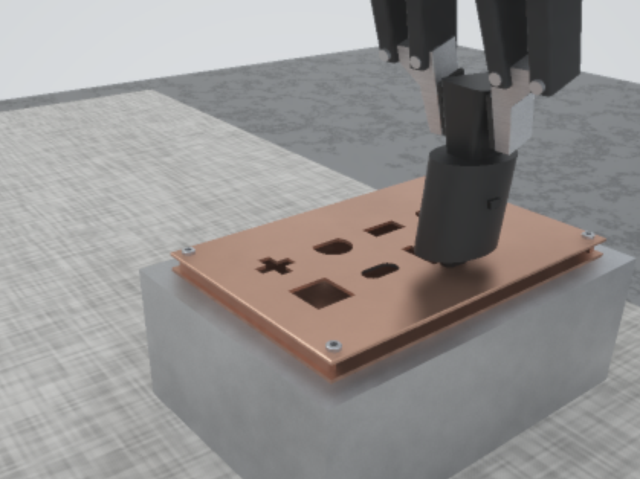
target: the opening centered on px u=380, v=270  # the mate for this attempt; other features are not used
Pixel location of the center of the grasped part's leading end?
(453, 262)
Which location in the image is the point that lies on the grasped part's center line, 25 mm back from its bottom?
(464, 203)
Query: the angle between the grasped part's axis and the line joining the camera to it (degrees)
65°
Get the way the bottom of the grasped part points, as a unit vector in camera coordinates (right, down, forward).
[-0.07, 0.87, 0.49]
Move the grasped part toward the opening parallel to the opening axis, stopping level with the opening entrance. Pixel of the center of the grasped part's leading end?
(453, 263)
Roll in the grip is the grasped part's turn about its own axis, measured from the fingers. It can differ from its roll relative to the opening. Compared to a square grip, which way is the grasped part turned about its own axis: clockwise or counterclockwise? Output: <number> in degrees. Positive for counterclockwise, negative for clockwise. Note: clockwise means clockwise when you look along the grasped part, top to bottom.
-2
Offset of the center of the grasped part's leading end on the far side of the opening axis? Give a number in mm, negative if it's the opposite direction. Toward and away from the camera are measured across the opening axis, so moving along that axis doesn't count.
11.3
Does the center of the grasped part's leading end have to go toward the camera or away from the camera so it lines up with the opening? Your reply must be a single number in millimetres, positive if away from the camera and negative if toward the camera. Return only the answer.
-11.3
